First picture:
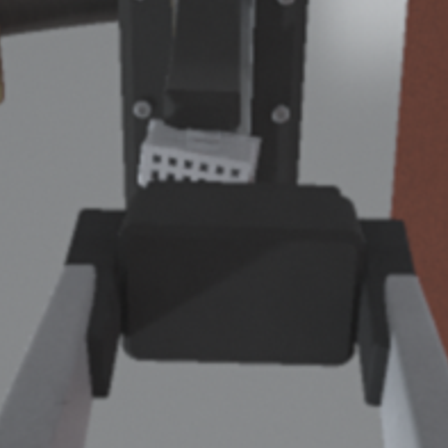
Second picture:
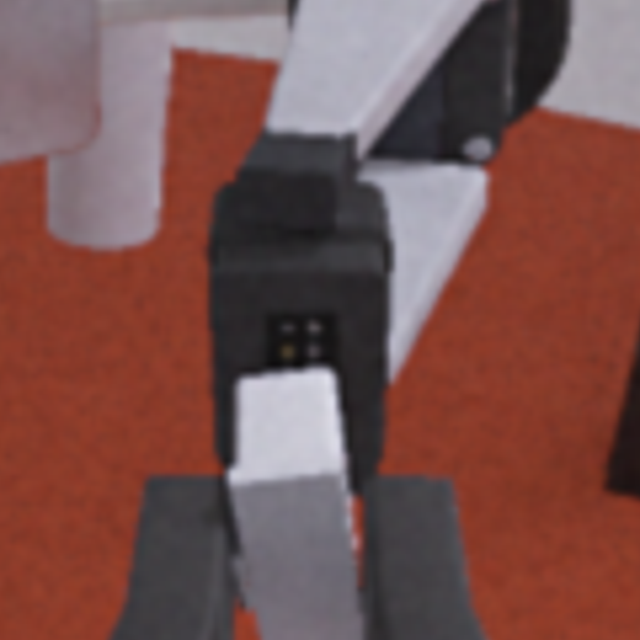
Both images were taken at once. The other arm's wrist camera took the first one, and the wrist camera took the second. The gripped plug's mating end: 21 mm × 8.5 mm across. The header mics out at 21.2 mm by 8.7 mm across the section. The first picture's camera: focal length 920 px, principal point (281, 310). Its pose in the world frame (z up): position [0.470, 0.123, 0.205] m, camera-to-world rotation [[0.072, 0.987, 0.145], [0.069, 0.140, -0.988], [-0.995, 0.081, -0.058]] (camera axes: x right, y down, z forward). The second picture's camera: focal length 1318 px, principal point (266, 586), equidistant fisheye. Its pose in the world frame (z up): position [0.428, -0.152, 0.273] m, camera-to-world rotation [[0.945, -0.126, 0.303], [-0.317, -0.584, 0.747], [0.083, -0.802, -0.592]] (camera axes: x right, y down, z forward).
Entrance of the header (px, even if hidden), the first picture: (242, 235)
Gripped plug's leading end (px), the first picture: (195, 173)
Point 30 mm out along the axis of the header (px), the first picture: (244, 175)
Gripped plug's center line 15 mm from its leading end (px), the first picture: (202, 151)
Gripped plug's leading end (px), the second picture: (298, 466)
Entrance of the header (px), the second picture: (300, 392)
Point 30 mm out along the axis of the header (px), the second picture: (302, 554)
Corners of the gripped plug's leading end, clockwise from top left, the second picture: (236, 378), (331, 367), (354, 545), (269, 554)
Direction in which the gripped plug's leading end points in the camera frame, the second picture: [-0.01, -0.68, 0.74]
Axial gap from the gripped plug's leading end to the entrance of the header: 28.5 mm
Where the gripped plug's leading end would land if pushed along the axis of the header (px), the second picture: (296, 320)
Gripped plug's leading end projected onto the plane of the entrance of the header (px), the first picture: (184, 231)
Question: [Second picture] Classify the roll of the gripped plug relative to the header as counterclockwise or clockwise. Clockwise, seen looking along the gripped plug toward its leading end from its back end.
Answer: Counterclockwise
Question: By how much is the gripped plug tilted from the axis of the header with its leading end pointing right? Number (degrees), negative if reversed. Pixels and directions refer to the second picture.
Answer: -1.2
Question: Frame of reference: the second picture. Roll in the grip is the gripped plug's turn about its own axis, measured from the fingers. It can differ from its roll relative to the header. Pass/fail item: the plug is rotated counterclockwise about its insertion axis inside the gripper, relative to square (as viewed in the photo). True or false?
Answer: True
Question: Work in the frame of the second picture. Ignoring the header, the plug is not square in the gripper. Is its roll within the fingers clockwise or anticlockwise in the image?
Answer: Anticlockwise
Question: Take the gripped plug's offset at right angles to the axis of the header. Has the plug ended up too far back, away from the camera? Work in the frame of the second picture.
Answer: No
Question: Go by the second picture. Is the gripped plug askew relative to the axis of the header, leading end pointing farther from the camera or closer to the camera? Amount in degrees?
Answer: Closer, 2.7°
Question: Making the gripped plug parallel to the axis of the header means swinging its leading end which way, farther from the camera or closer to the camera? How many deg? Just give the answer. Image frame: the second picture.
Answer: Farther, 2.7°
